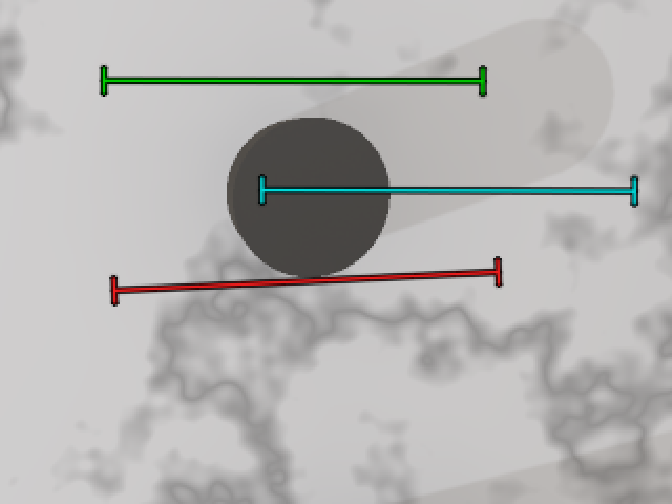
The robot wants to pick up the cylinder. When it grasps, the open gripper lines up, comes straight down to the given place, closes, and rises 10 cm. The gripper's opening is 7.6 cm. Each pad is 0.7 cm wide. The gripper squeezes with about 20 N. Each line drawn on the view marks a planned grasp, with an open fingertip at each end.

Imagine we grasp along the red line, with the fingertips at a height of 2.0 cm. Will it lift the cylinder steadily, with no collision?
No.
